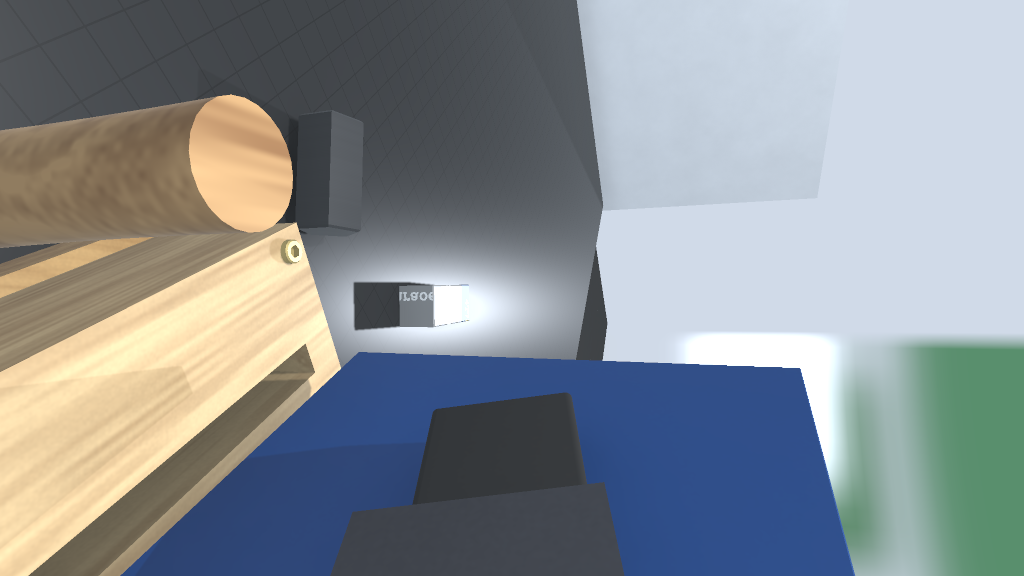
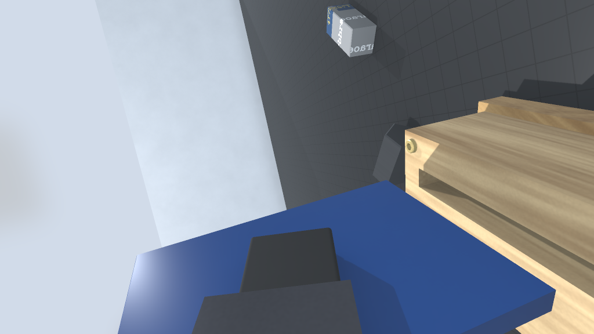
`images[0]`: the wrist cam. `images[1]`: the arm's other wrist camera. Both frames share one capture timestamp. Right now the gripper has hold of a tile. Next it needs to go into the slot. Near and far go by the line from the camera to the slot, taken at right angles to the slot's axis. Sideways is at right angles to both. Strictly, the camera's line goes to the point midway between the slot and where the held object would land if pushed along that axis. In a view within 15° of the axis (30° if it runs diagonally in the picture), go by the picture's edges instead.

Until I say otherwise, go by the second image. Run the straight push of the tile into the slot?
Yes. It's lined up and straight, so slide it straight in.

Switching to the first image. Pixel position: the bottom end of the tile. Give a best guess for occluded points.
[268, 453]

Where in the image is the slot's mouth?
[209, 447]

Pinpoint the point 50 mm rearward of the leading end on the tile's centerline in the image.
[515, 483]

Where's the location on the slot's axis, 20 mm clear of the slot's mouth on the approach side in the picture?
[293, 455]

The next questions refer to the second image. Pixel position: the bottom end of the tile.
[446, 226]

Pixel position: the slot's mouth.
[484, 216]

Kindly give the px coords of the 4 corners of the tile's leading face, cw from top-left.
[386, 179], [556, 289], [552, 310], [387, 193]

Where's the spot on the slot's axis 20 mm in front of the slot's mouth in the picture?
[429, 233]

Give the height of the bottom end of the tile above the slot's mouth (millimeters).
13.9 mm

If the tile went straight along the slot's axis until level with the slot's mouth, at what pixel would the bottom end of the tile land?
[483, 215]

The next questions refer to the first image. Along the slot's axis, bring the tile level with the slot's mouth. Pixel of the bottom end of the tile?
[211, 448]

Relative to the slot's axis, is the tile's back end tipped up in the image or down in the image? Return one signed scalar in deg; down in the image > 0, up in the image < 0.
1.1

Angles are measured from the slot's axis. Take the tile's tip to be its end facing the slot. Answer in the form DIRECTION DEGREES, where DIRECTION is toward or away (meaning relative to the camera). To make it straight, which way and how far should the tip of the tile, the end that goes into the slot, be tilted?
toward 2.1
